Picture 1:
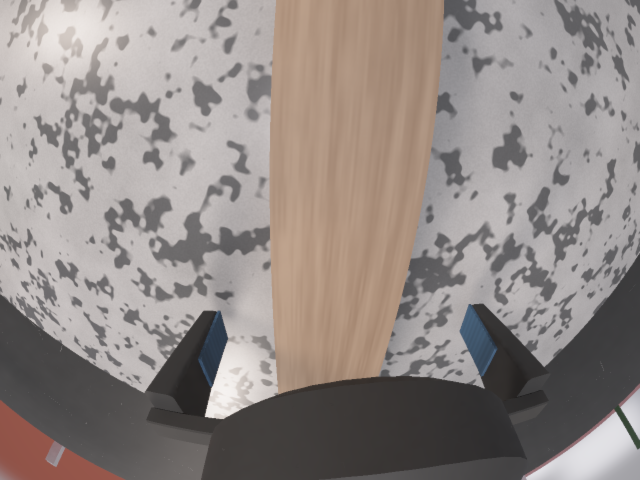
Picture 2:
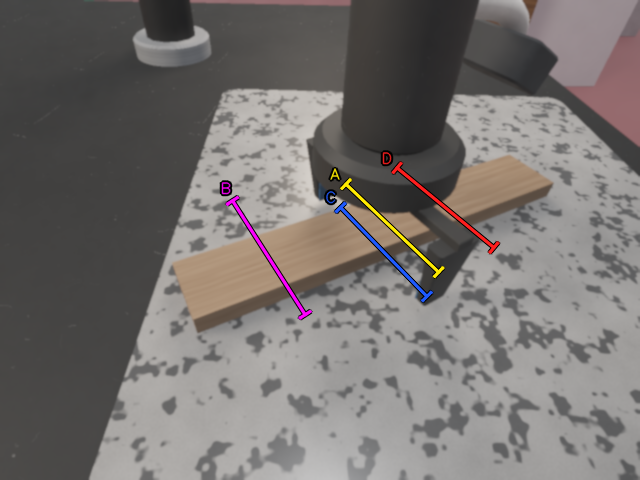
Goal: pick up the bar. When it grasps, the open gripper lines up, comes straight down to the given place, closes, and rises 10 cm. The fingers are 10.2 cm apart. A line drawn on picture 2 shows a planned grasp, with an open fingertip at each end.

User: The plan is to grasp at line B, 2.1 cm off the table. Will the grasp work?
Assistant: No.

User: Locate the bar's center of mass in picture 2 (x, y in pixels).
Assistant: [387, 224]
